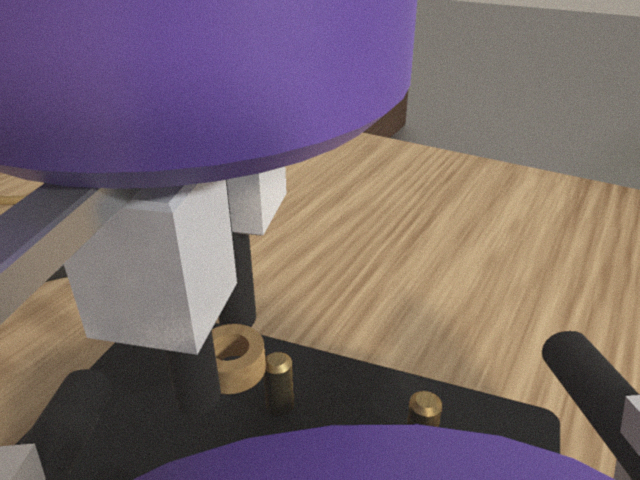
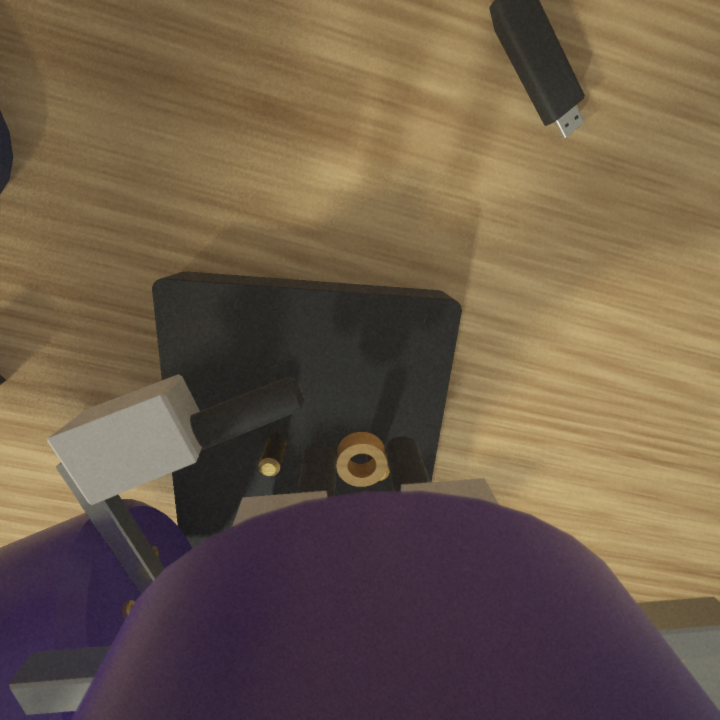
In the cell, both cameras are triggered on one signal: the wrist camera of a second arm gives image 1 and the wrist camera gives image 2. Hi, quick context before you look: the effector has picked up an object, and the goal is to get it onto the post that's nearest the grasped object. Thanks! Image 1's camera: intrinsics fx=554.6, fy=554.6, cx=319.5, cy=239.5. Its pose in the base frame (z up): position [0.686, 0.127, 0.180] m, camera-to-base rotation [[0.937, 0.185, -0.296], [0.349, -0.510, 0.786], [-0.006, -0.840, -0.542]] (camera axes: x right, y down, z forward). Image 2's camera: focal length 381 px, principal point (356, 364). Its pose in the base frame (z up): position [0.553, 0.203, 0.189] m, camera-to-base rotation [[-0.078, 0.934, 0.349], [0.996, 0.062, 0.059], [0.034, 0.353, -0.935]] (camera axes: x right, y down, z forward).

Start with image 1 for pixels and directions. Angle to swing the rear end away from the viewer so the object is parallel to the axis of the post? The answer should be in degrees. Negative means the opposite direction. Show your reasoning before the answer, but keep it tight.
If it were straight, the object would be seen about 45° from end-on
It's seen about 45° from end-on
Its rear end leans 45 - 45 = 0°
Answer: 0
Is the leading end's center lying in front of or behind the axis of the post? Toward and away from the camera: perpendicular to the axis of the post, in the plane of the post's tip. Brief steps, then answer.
Image 1: leading end at (232, 369), post at (276, 359)
Image 2: leading end at (360, 452), post at (379, 474)
Let g be the gap along the axis, d the offset away from image 1's camera, and s the offset to the right in image 1
s ≈ -11.5 mm
In image 1 it looks -1.6 mm out along the axis: 0.71 g + 0.7 d + 0.04 s = -1.6
In image 2 it looks -5.2 mm across the axis (right is positive): 0.95 d + 0.3 s = -5.2
Solving: g = 0.2 mm, d = -1.8 mm
Answer: In front
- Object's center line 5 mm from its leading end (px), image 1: (231, 355)
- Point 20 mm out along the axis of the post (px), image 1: (272, 299)
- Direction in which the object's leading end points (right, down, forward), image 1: [0.01, 0.84, 0.54]
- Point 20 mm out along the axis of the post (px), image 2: (384, 514)
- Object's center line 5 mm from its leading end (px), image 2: (361, 460)
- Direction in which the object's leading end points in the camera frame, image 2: [-0.03, -0.35, 0.94]
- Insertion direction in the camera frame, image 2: [-0.03, -0.35, 0.94]
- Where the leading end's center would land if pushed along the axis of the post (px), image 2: (360, 452)
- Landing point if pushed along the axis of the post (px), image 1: (232, 369)
